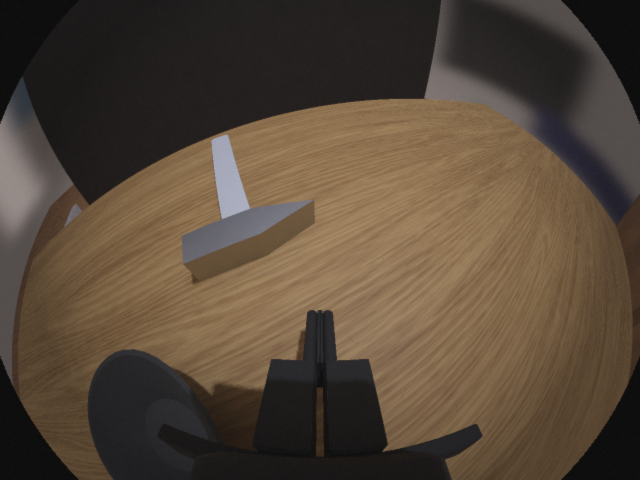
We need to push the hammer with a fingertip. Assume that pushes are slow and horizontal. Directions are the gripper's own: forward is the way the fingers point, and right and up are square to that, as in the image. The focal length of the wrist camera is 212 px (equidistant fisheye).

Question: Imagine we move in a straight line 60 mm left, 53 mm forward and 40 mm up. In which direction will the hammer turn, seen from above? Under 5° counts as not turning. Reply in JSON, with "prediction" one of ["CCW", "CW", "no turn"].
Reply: {"prediction": "no turn"}

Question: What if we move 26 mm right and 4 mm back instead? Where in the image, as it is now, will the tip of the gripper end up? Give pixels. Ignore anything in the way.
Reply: (371, 327)

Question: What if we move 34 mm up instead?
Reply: (320, 263)

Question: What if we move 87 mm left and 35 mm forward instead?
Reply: (200, 284)

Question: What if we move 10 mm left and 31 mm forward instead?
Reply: (304, 292)
